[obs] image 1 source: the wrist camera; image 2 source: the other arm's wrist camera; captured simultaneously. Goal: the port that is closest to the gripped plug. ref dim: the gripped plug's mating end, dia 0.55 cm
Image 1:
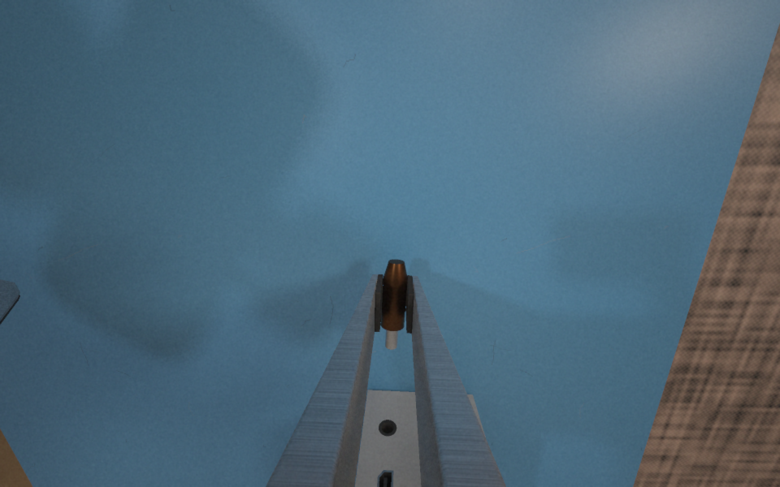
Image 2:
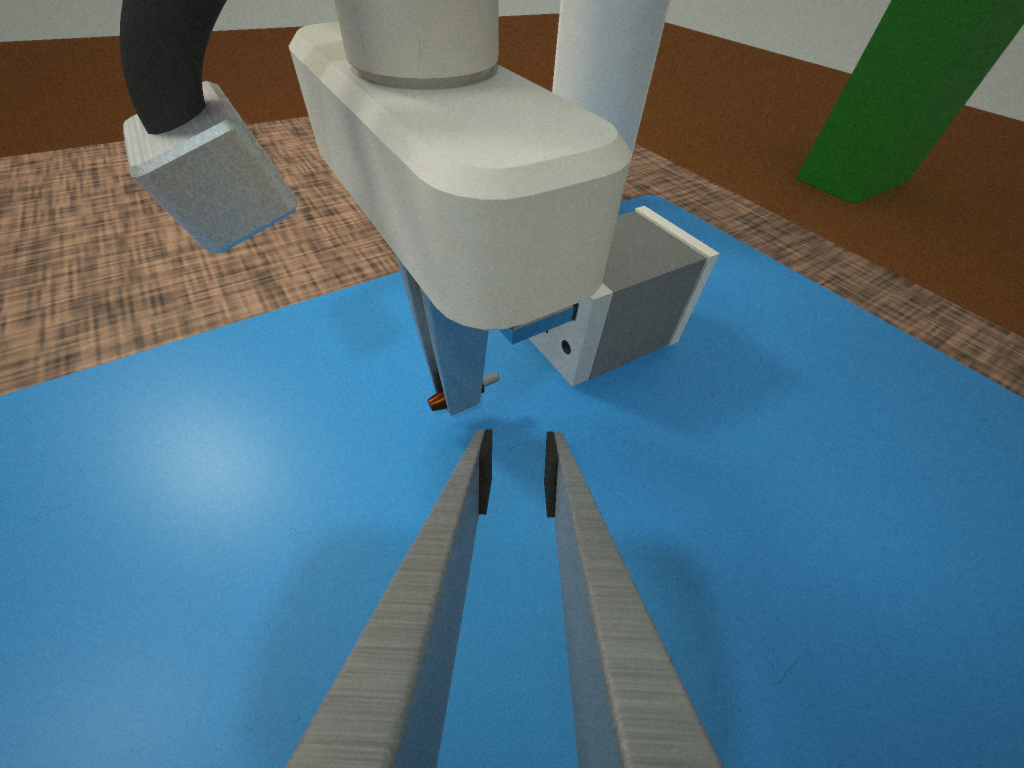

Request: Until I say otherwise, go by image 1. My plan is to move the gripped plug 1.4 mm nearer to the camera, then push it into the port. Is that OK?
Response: No. Tilt the gripped plug's tail end 4 degrees nearer to the camera, pivoting on its tip. Then make that move, and guide it straight in.
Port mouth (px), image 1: [387, 427]
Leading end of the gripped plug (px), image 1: [391, 347]
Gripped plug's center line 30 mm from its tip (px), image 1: [395, 284]
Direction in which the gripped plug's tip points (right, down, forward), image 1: [-0.06, 0.97, 0.24]
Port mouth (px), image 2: [566, 347]
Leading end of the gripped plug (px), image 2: [498, 375]
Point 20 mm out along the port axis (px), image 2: [537, 358]
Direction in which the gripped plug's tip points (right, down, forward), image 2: [0.87, -0.38, 0.32]
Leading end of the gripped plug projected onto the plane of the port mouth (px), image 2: [565, 348]
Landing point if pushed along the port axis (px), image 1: [388, 425]
